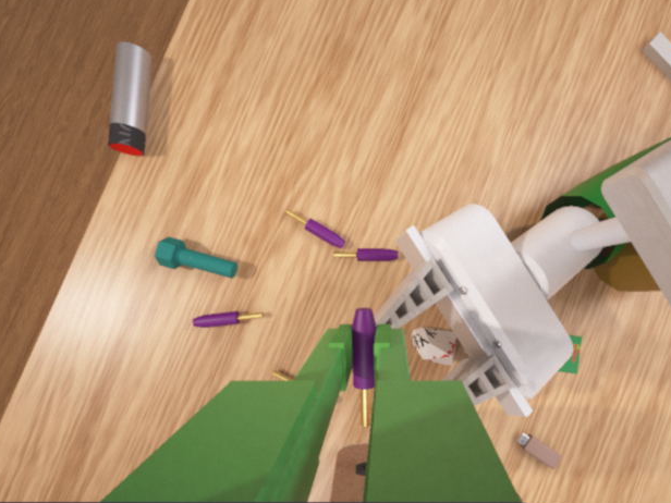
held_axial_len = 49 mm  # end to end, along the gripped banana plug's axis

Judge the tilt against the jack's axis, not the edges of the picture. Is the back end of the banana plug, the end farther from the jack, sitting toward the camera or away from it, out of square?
Toward the camera
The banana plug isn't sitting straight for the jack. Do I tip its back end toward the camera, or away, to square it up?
Away
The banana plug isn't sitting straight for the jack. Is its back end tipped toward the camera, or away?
Toward
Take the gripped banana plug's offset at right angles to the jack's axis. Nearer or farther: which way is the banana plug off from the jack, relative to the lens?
Nearer
